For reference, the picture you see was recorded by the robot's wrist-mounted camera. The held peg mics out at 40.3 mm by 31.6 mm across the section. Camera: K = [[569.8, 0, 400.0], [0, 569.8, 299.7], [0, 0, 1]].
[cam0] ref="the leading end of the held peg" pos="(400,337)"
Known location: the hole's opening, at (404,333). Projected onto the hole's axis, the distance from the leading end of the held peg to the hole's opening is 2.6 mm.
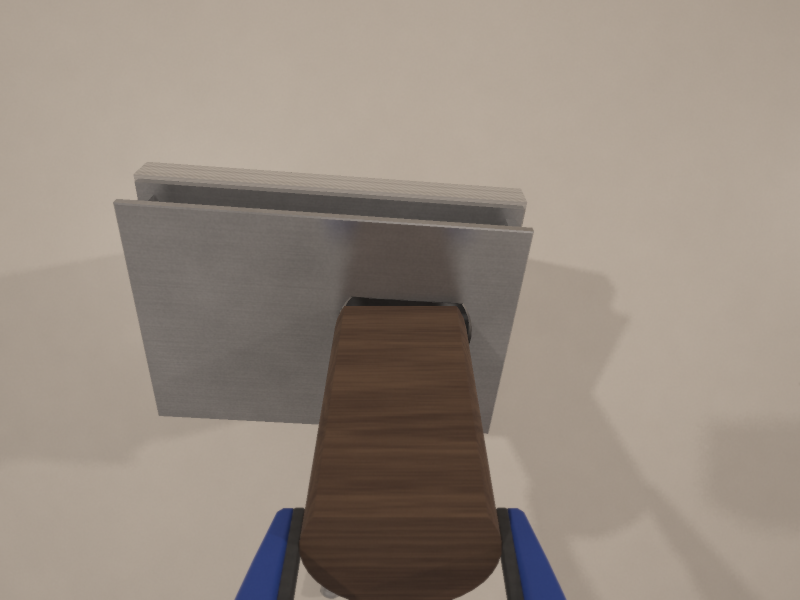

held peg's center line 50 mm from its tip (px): (400,466)
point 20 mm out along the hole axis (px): (404,375)

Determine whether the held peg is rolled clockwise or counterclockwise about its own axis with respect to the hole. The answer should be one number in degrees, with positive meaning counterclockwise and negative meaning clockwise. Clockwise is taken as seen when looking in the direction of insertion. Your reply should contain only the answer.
4

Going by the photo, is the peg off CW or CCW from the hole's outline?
It's off 4° CCW.

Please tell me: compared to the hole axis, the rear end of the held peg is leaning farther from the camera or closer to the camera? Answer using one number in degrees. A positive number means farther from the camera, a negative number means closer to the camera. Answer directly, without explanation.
0
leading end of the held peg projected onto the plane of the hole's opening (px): (400,332)
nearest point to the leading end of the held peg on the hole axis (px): (404,338)
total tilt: 0°
